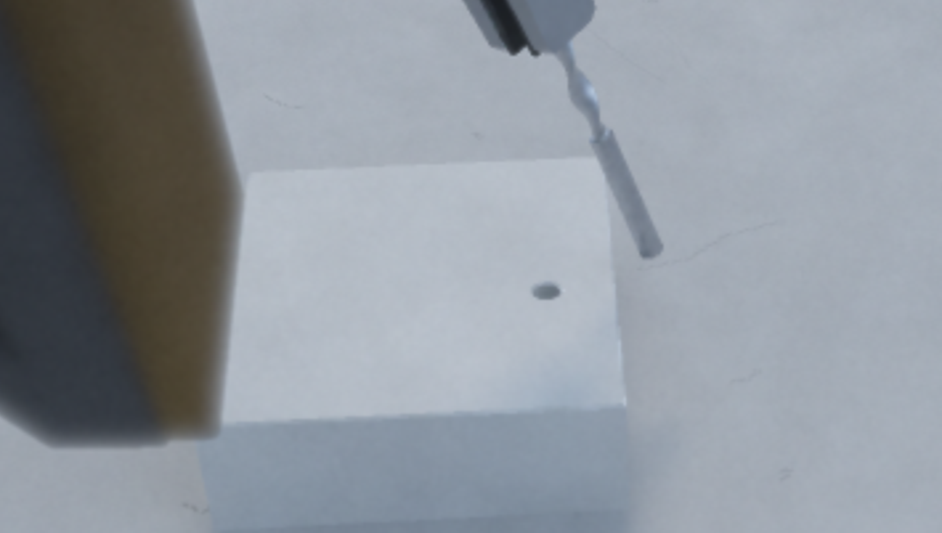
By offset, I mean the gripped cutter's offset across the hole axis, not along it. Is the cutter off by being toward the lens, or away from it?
Away from the lens, 4.6 mm.
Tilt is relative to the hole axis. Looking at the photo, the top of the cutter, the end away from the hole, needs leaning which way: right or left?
right
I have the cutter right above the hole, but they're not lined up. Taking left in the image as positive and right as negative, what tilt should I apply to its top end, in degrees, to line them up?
-20°
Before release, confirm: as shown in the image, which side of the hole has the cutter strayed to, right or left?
Right
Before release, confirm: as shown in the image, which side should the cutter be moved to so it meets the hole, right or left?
Left
